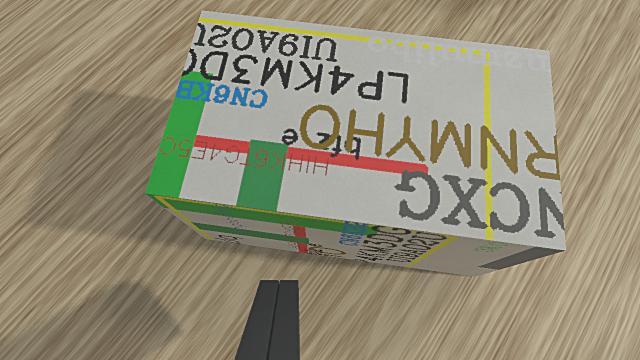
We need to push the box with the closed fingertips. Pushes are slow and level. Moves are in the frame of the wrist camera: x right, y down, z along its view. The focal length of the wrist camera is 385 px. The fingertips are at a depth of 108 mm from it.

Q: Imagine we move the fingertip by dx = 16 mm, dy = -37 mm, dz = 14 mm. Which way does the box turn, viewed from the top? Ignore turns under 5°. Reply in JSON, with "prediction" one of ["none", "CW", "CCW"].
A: {"prediction": "none"}

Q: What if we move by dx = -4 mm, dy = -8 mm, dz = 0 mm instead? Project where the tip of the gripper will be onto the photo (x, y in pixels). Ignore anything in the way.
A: (267, 286)
